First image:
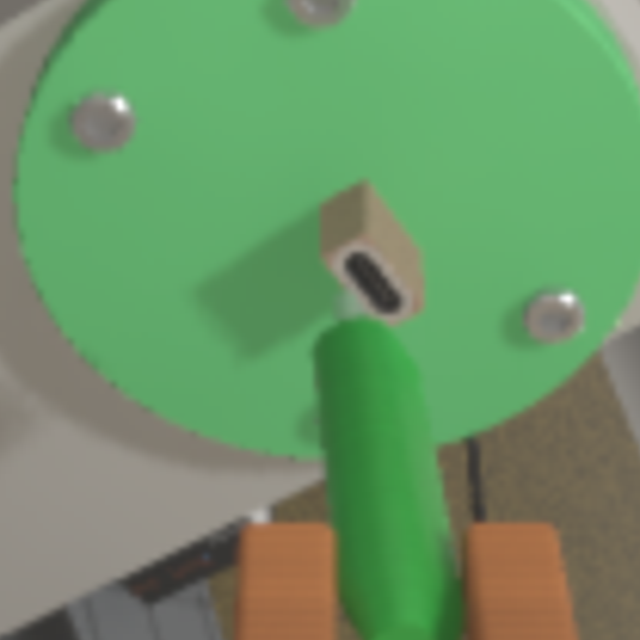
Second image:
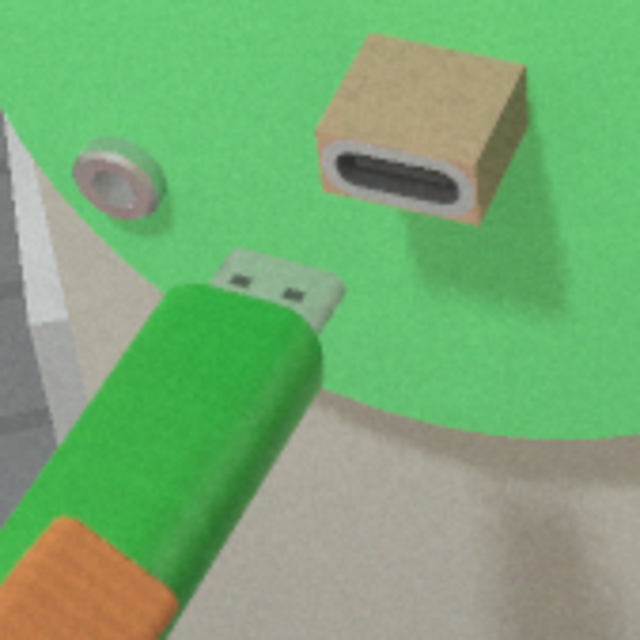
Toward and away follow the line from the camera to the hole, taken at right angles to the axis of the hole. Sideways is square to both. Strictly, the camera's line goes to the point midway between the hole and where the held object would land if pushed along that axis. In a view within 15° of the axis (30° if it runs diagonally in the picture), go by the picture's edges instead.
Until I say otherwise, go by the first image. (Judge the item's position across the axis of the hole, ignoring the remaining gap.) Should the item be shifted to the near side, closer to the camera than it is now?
No
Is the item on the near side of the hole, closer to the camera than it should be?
Yes
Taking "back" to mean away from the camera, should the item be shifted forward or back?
back
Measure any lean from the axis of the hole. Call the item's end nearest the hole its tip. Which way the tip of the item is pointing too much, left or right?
It points too much to the left.
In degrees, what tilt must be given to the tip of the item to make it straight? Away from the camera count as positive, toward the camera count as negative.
-4°
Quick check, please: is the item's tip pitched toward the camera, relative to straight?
No
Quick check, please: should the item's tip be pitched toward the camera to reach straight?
Yes
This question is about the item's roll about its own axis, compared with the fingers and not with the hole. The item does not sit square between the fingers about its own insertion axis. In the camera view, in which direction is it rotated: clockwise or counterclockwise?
Counterclockwise
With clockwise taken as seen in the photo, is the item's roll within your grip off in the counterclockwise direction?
Yes
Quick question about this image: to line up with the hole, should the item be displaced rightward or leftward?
It should be displaced rightward.
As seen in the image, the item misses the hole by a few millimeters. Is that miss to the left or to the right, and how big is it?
To the left, 1.5 mm
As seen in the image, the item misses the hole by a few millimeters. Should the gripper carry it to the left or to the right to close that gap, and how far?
To the right, 1.5 mm
